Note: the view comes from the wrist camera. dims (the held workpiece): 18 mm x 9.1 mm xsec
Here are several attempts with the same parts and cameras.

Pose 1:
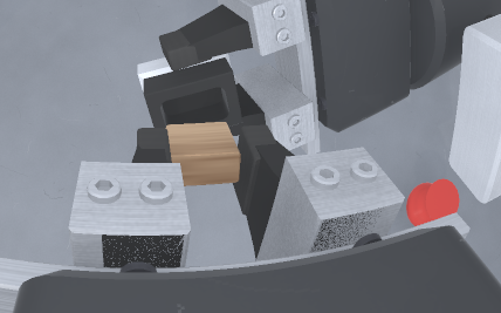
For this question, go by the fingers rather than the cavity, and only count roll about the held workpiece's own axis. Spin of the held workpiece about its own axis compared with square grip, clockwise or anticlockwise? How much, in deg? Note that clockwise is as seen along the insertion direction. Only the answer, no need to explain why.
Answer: Anticlockwise, 4 deg

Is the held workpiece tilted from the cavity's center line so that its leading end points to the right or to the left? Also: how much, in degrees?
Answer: 0 deg

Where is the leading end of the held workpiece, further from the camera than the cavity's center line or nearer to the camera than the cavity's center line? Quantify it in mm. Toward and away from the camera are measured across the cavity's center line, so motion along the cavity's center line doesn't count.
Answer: Further, 0.7 mm

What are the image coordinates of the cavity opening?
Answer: x=195, y=110

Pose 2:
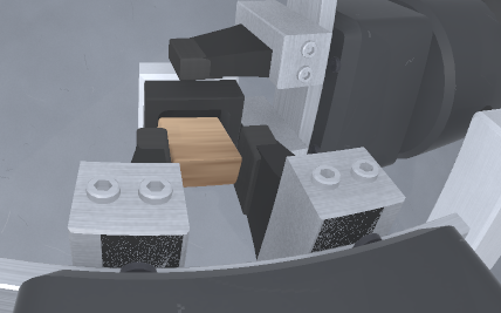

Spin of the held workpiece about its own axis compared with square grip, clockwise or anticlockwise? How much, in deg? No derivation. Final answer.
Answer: Clockwise, 5 deg

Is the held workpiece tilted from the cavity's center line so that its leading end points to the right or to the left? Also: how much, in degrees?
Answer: Left, 7 deg

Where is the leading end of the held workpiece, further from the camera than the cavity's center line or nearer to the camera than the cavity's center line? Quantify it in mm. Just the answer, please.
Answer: Nearer, 1.2 mm

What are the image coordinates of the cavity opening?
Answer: x=193, y=128

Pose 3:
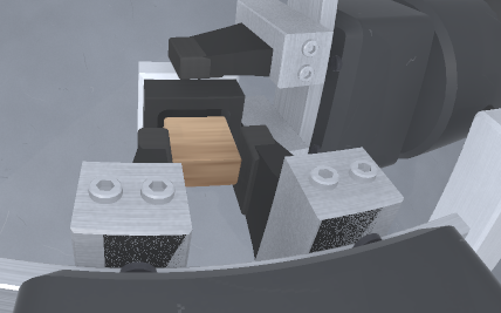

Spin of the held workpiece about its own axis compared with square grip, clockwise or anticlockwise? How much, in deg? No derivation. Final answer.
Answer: 0 deg

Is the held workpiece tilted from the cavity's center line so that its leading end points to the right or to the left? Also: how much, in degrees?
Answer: 0 deg

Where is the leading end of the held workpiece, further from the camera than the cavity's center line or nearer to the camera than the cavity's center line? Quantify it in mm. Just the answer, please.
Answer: 0.0 mm

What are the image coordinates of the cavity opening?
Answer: x=193, y=127

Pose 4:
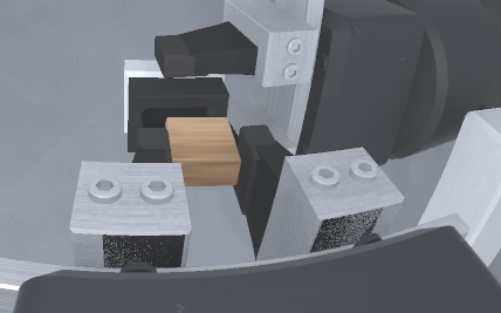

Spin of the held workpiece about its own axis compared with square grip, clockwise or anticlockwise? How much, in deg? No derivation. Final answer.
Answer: 0 deg

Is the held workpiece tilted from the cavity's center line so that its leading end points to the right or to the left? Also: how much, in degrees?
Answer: Right, 2 deg

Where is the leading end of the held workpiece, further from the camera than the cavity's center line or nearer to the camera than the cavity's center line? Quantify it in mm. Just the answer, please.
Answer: Further, 1.6 mm

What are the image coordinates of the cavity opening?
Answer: x=177, y=125

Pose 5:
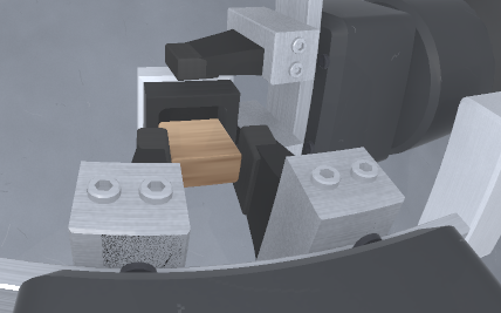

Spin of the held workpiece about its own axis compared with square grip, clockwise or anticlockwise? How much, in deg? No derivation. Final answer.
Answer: 0 deg

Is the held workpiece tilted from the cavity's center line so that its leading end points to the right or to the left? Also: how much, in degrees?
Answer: Left, 3 deg

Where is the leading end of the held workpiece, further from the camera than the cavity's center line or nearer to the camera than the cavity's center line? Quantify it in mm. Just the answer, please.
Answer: Nearer, 1.6 mm

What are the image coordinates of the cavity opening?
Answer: x=192, y=125

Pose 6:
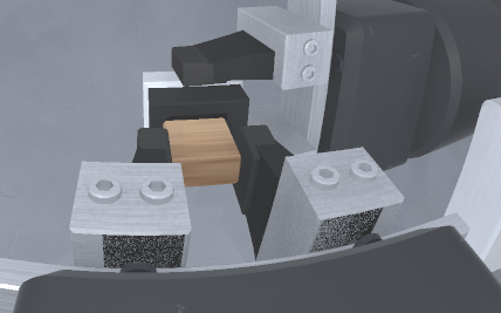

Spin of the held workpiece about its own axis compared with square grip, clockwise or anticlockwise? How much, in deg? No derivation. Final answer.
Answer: Anticlockwise, 2 deg

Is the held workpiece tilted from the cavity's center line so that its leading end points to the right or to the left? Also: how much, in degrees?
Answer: 0 deg

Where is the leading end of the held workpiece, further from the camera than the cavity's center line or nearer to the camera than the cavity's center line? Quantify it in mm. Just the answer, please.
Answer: Nearer, 1.0 mm

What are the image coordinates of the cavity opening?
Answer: x=199, y=133

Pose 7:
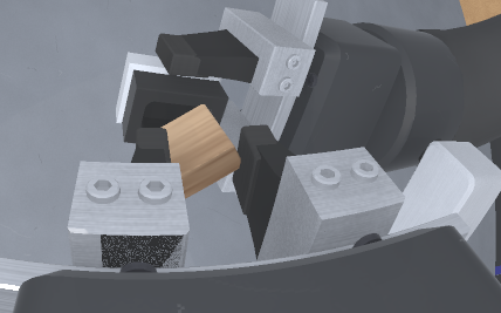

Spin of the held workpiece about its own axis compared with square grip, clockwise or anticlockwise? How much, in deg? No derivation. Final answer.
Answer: Anticlockwise, 28 deg

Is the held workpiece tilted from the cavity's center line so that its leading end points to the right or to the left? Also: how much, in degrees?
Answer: Left, 7 deg

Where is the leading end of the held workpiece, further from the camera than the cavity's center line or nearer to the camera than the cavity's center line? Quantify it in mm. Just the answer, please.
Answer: Nearer, 2.3 mm

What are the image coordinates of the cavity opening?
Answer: x=176, y=121

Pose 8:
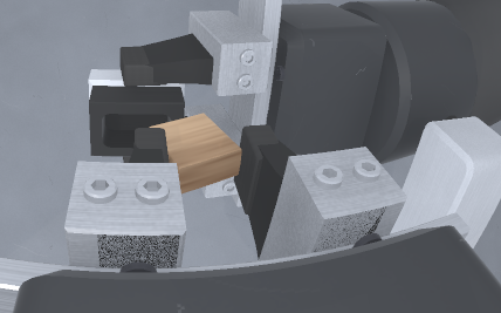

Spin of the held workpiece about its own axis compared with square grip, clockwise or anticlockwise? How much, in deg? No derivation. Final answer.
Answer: Anticlockwise, 5 deg

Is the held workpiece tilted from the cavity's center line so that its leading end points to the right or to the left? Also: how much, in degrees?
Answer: Left, 18 deg

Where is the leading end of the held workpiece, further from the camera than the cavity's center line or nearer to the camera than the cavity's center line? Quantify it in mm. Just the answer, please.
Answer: Nearer, 3.4 mm

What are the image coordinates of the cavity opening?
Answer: x=136, y=131
